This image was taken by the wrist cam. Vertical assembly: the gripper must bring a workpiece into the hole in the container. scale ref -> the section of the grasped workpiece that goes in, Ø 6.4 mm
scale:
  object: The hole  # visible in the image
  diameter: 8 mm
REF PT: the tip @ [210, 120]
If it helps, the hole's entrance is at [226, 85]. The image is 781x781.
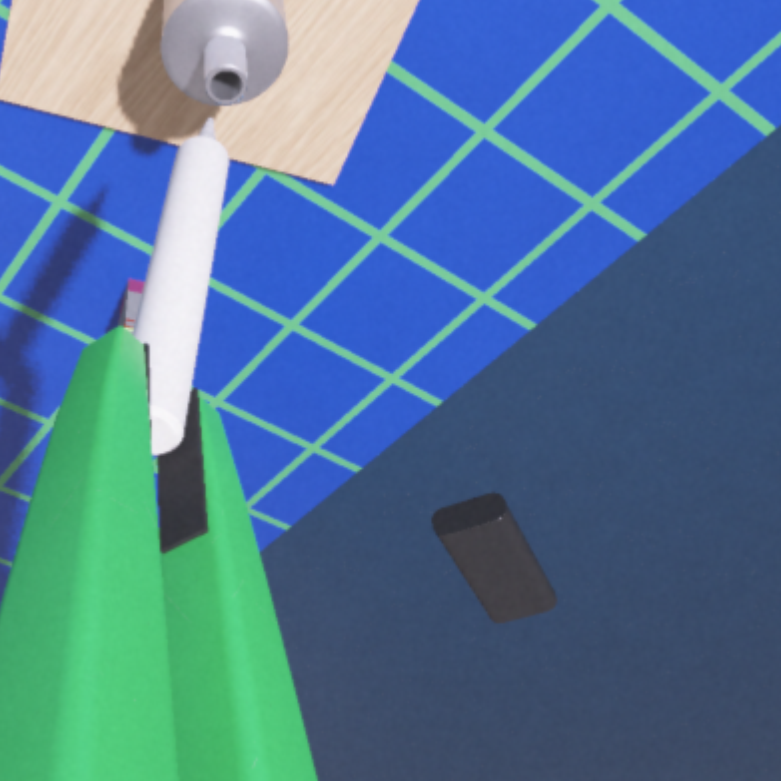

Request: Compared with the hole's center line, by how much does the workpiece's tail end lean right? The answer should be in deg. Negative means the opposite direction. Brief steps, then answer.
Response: Tip at [210, 120]
50 mm back along its center line: [182, 256]
If it were straight, that would be at [211, 257]
The difference has a component of 29.5 px left
At about 5.39 px/mm, that's 29.5 / 5.39 = 5.5 mm
Its tail end leans asin(5.5 / 50) = 6° that way, so its tip points right
So: -6
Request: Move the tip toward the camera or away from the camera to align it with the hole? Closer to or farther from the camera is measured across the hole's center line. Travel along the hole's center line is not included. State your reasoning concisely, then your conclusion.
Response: Tip at [210, 120], hole at [226, 85]
Gap along the axis ≈ 25.9 mm
Pushed straight in, it lands at [209, 65]
Its miss has a component of 20.3 px toward the camera
Scale that way ≈ 3.79 px/mm
Offset = 20.3 / 3.79 = 5.4 mm
So: away
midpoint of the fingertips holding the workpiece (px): [152, 377]
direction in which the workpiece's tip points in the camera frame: [0.13, -0.68, 0.72]
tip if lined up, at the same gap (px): [228, 141]
